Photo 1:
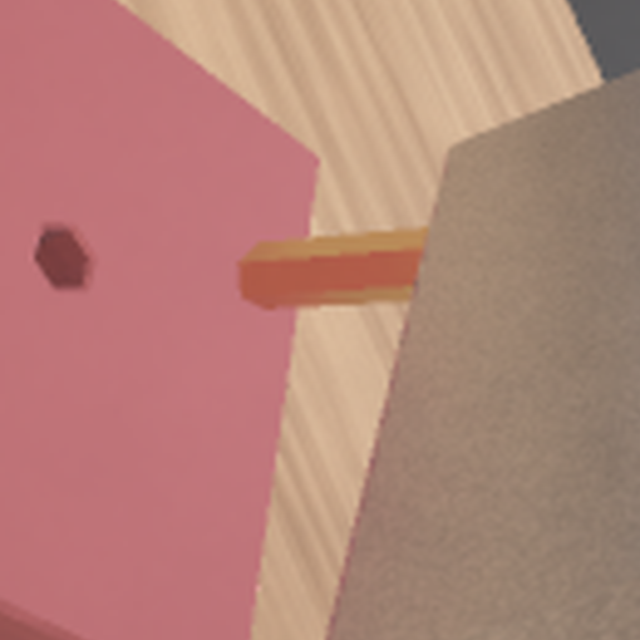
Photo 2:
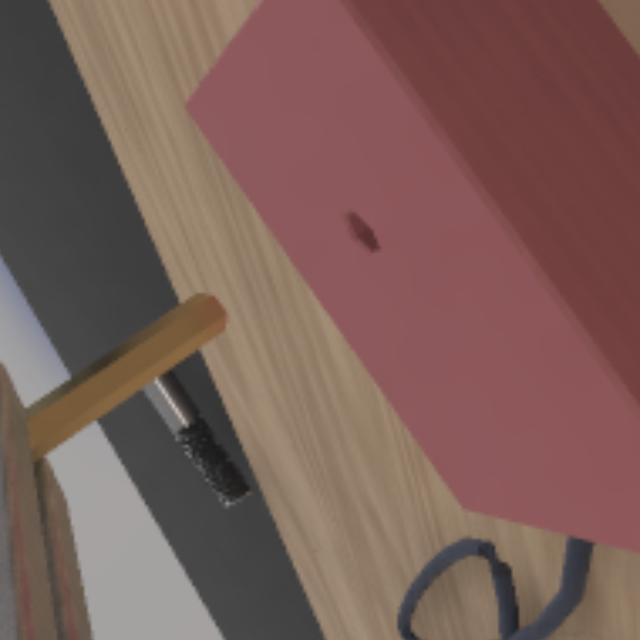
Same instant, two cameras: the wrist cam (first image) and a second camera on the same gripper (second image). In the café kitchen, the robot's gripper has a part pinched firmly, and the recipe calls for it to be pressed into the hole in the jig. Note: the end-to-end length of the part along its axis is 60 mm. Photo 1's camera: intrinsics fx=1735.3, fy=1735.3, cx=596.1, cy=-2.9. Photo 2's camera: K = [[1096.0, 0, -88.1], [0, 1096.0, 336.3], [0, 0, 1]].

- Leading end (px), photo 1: (258, 276)
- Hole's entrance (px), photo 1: (65, 257)
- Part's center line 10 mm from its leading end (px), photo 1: (354, 269)
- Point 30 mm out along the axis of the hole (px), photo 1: (352, 119)
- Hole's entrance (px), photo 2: (361, 234)
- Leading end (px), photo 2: (213, 309)
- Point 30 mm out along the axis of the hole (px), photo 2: (135, 382)
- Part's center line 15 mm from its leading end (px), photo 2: (104, 384)
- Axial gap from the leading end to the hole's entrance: 20.1 mm
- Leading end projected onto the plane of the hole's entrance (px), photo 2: (375, 203)
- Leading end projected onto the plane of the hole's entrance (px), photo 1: (66, 361)
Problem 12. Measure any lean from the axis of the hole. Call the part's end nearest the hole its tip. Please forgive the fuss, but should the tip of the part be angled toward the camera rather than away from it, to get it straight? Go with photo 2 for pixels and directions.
Yes
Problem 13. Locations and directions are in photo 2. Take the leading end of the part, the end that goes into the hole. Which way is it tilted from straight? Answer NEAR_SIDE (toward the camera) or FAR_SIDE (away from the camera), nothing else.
FAR_SIDE
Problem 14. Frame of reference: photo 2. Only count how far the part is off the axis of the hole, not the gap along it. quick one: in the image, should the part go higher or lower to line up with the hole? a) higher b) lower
b
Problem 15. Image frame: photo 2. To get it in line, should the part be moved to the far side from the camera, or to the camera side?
To the far side from the camera, 8.5 mm.
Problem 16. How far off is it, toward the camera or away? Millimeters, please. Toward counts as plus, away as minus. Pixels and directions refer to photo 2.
+8.5 mm
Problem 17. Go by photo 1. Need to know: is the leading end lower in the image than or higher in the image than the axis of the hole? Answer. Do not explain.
Lower
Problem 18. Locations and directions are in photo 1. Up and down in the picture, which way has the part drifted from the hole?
Down
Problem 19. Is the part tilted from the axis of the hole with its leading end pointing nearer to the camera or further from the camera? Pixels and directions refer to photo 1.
Further
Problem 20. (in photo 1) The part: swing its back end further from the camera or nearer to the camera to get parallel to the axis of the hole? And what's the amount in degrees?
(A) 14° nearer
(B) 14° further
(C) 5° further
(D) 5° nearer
B
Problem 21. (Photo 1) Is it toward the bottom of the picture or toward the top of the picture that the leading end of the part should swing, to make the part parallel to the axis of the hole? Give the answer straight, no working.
Down
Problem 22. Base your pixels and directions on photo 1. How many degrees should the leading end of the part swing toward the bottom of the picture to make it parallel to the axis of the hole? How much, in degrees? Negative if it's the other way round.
12
